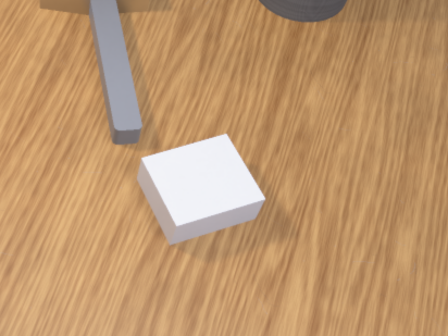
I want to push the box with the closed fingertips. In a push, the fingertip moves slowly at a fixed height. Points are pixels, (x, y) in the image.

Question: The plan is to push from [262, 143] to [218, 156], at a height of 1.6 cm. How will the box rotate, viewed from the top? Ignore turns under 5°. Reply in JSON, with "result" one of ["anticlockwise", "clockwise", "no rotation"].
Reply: {"result": "anticlockwise"}
